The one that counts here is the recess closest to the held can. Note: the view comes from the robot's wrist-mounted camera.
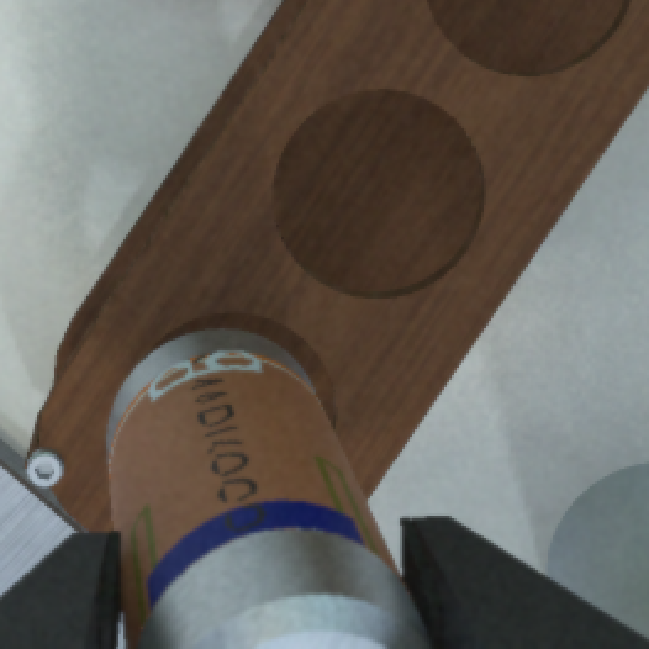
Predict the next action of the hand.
Tilt the held can's back end 6.7° left, pivoting on its leading end. Shift the held can 3 mm right and 4 mm farther from the camera. Then push it straight in.
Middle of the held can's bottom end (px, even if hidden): [212, 426]
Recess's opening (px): [230, 415]
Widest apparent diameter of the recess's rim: 212 px
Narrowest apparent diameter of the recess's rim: 203 px
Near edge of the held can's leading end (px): [208, 337]
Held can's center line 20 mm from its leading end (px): [235, 508]
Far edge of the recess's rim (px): [236, 516]
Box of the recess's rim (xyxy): [124, 312, 336, 516]
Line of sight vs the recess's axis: 27.1°
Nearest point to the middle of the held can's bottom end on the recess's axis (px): [233, 449]
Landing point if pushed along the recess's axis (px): [211, 392]
